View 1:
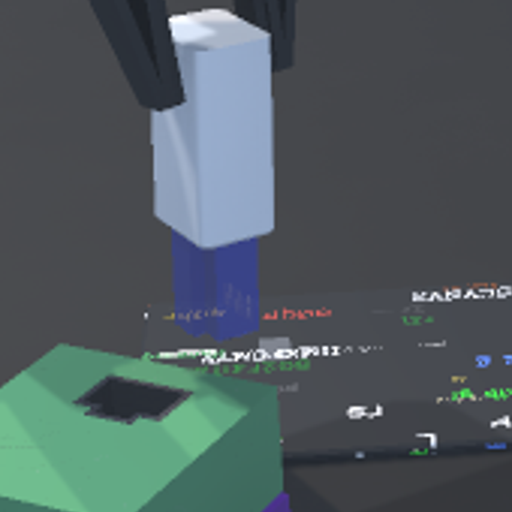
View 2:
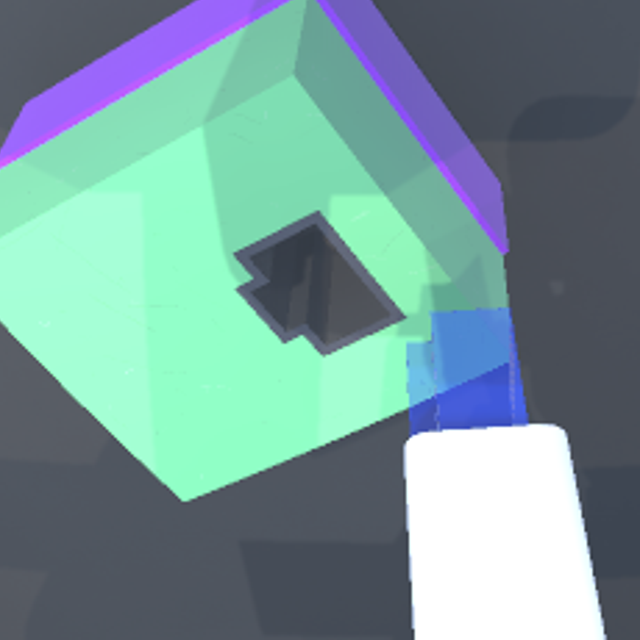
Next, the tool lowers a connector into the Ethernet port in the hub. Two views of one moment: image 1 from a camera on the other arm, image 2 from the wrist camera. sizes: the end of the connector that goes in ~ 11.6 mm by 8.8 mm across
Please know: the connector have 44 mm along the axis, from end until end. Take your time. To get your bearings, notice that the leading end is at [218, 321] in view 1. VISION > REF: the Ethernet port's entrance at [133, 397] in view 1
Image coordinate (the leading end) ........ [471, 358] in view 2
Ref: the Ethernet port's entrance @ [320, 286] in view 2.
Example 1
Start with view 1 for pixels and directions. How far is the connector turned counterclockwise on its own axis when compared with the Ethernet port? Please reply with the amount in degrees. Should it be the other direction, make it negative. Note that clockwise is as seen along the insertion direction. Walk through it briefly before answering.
Across its leading end, its midline runs from [190, 329] to [244, 313]
Matched to the Ethernet port, that would run from [202, 334] to [233, 309]
So it's rolled about 30° clockwise
Answer: -30
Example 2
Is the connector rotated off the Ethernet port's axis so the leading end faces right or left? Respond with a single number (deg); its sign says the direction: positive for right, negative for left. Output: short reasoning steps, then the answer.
Leading end at [218, 321]
30 mm back along its center line: [211, 123]
If it were straight, that would be at [202, 123]
The difference has a component of 8.7 px right
At about 7.35 px/mm, that's 8.7 / 7.35 = 1.2 mm
Its rear end leans asin(1.2 / 30) = 2° that way, so its leading end points left
Answer: -2
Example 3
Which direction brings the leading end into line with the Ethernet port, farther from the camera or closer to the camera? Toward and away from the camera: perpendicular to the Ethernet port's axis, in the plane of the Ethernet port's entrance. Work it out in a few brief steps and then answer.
View 1: leading end at [218, 321], Ethernet port at [133, 397]
View 2: leading end at [471, 358], Ethernet port at [320, 286]
Let g be the gap along the axis, d the offset away from view 1's camera, and s the offset to the right in view 1
s ≈ 12.6 mm
In view 1 it looks 9.4 mm out along the axis: 0.89 g + 0.46 d - 0.01 s = 9.4
In view 2 it looks 5.0 mm out along the axis: 0.62 g - 0.74 d + 0.24 s = 5.0
Solving: g = 8.4 mm, d = 4.4 mm
Answer: Closer
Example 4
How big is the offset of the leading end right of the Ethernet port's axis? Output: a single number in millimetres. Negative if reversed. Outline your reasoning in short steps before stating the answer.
Leading end at [218, 321], Ethernet port at [133, 397]
Gap along the axis ≈ 8.4 mm
Pushed straight in, it lands at [222, 374]
Its miss has a component of 89.8 px right
Scale that way ≈ 7.13 px/mm
Offset = 89.8 / 7.13 = 12.6 mm
Answer: 12.6
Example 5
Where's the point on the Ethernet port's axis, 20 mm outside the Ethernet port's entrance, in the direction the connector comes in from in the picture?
[121, 267]
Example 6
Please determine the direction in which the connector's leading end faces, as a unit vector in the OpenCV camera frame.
[-0.01, 0.93, 0.36]
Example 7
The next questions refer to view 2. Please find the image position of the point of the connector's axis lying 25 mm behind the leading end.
[498, 590]
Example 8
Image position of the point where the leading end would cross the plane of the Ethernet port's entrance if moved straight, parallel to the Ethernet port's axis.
[467, 297]
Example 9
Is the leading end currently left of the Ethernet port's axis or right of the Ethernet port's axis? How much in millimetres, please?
Right, 13.3 mm
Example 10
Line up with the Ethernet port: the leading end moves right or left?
Left
